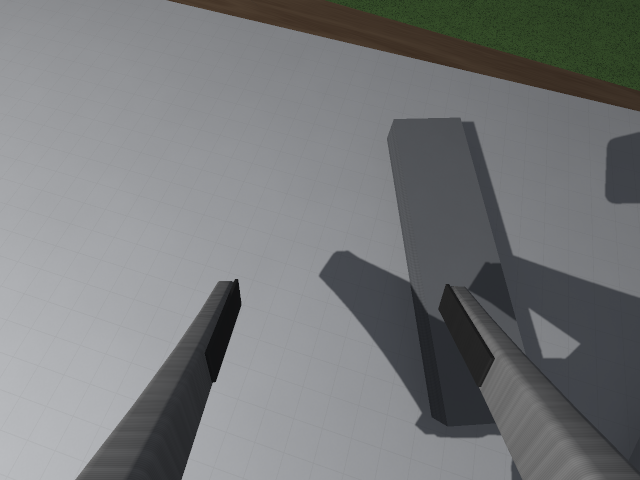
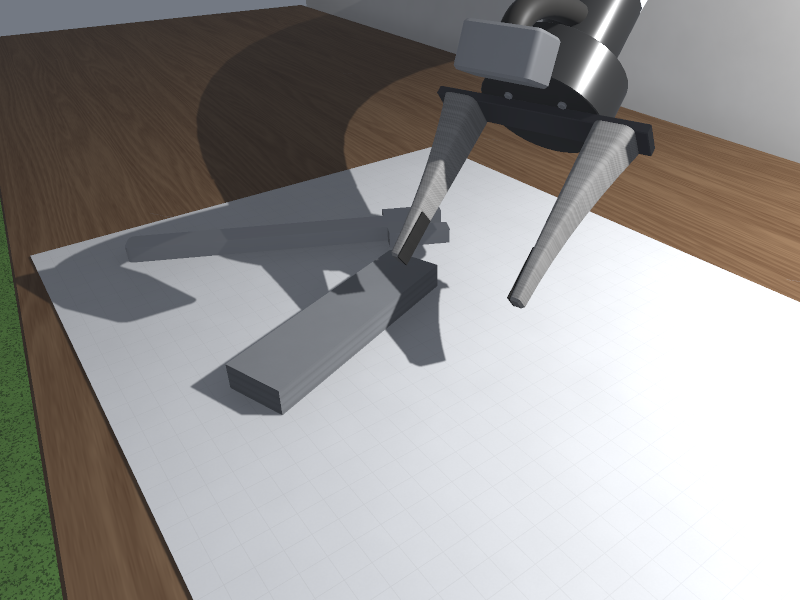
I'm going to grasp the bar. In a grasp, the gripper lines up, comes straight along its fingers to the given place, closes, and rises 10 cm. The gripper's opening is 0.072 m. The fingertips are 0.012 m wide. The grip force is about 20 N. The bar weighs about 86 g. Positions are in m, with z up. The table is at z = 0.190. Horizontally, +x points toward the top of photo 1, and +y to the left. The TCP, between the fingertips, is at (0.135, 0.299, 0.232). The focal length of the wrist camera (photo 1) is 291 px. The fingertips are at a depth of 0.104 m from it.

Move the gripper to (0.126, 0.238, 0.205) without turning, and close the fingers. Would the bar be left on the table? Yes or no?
No

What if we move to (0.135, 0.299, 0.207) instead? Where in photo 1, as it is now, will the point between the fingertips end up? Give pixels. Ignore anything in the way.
(336, 304)

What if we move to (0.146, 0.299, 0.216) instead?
(337, 276)

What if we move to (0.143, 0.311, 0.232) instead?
(307, 273)

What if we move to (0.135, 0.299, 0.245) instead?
(345, 287)

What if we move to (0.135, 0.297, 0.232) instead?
(346, 294)

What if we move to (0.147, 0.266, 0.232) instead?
(430, 263)
